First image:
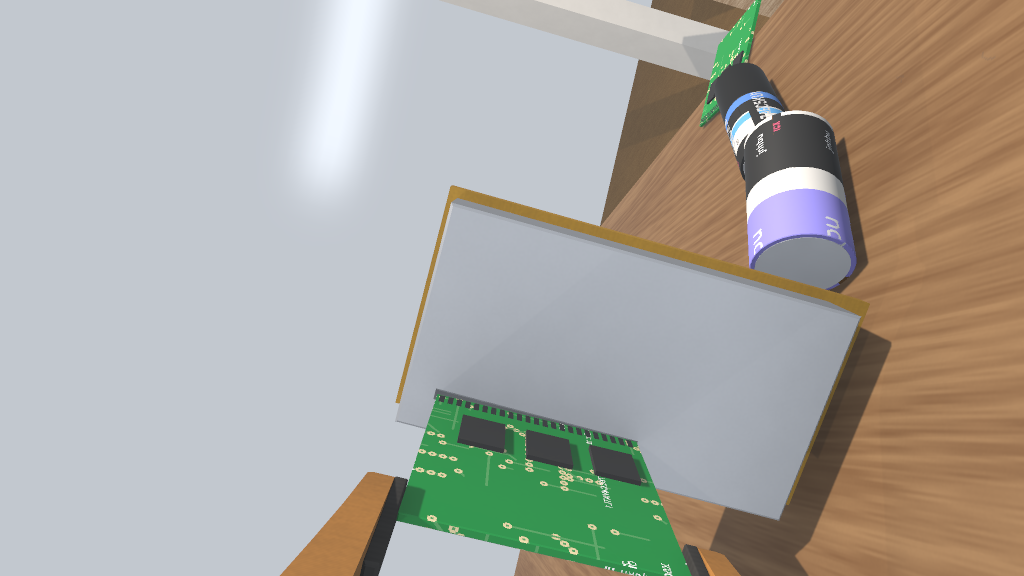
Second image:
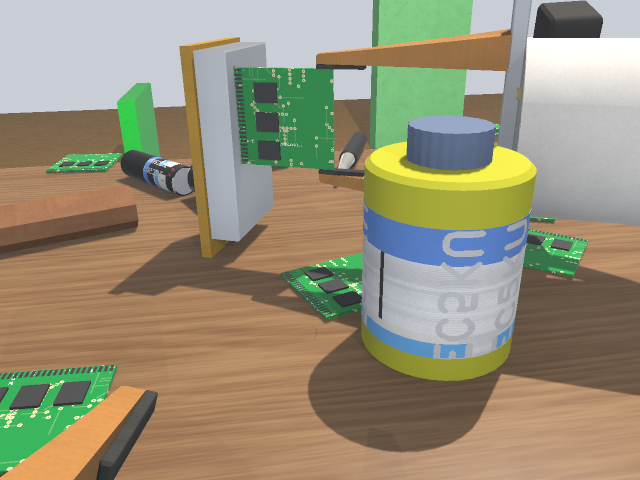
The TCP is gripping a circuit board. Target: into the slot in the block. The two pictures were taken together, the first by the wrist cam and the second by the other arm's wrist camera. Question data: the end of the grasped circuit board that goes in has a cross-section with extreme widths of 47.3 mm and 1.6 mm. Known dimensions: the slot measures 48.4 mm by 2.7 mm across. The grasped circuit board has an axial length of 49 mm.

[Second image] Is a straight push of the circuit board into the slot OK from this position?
Yes. It's lined up and straight, so push it straight in.
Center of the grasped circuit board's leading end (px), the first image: (536, 420)
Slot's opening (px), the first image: (536, 420)
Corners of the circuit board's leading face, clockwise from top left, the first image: (439, 394), (634, 440), (632, 447), (437, 400)
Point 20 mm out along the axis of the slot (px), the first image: (539, 461)
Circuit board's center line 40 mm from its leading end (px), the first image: (543, 519)
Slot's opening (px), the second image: (237, 116)
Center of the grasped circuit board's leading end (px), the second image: (238, 116)
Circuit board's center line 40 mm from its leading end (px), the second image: (316, 120)
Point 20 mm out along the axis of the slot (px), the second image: (276, 118)
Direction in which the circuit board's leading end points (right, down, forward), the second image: [-0.96, -0.10, 0.26]
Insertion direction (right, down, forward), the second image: [-0.96, -0.10, 0.25]
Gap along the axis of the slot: 0.2 mm
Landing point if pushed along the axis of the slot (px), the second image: (237, 116)
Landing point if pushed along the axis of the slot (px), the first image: (536, 420)
